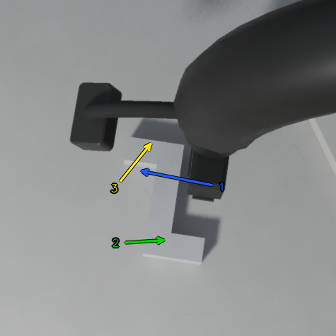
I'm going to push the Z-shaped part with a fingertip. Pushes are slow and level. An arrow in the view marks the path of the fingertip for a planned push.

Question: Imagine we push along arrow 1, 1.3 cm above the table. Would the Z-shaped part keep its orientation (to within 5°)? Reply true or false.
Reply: false

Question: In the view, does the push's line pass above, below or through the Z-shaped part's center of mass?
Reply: Above it

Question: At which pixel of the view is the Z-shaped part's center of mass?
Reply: (163, 200)

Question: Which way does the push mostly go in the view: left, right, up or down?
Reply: left

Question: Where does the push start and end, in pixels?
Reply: From (211, 185) to (142, 171)
